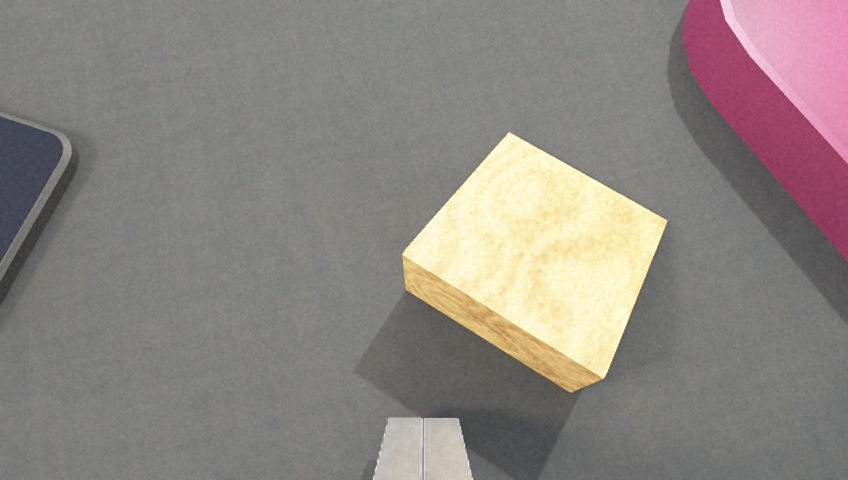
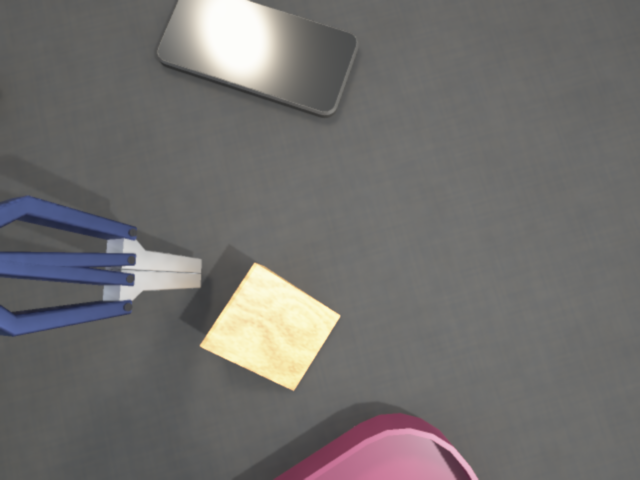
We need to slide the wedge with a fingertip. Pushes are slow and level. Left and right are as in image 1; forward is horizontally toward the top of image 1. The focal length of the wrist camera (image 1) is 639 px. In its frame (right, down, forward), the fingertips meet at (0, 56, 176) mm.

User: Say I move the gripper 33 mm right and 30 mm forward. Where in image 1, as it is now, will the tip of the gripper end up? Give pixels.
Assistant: (535, 332)

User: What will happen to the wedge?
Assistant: It slides, and turns counterclockwise by about 20° (seen from above).
